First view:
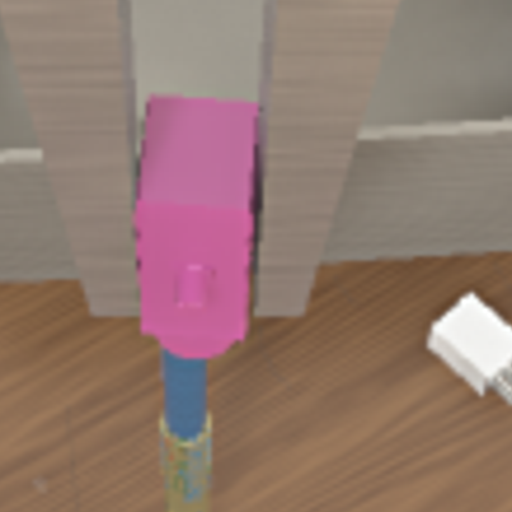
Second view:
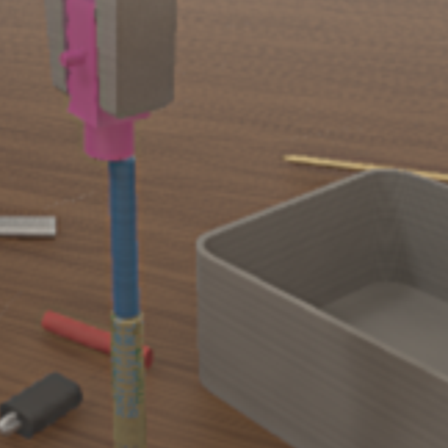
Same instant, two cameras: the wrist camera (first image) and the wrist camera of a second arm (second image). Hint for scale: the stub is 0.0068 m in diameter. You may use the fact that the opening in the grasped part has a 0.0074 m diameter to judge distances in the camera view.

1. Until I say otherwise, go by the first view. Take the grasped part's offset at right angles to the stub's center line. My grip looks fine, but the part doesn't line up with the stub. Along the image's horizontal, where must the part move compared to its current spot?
To the left of it.

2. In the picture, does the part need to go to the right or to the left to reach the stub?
It needs to go to the left.

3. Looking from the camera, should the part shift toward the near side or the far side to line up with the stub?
Far side

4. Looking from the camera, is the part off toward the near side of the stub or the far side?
Near side
